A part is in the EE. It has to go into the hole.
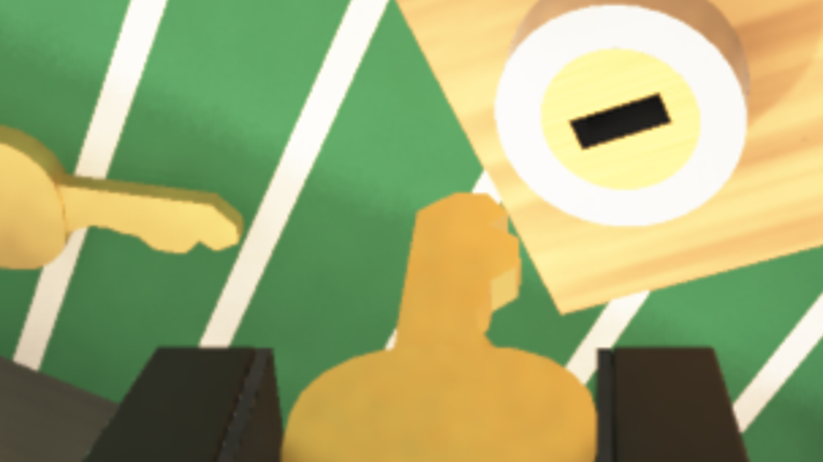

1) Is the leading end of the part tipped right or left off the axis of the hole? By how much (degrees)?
left, 5 degrees
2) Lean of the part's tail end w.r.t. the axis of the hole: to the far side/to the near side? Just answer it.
near side
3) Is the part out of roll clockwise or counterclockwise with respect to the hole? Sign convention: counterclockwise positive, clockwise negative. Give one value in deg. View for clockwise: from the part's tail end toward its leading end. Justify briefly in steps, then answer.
Across its leading end, its midline runs from (457, 207) to (488, 207)
Matched to the hole, that would run from (459, 212) to (487, 202)
So it's rolled about 22° clockwise
Answer: -22
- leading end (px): (473, 207)
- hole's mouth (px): (620, 121)
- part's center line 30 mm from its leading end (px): (444, 439)
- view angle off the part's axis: 30 degrees
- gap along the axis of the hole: 16.8 mm
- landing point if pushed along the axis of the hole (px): (505, 95)
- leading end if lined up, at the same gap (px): (598, 235)
